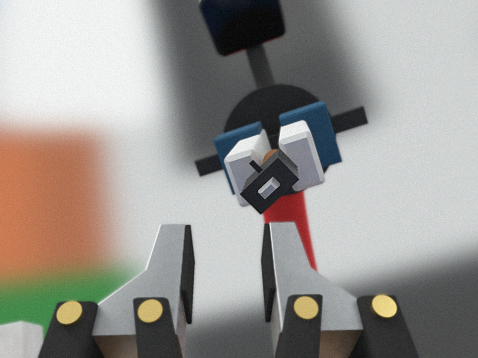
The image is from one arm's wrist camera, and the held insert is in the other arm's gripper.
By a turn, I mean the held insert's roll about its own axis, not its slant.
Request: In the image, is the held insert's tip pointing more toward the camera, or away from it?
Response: toward

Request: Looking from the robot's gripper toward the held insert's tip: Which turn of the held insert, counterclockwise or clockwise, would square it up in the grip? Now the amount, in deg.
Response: 26.3° counterclockwise

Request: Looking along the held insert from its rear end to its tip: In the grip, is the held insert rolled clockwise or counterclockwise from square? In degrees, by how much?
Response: 26.3° clockwise

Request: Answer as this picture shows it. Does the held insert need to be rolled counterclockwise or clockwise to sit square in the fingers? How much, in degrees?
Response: 26.3° clockwise
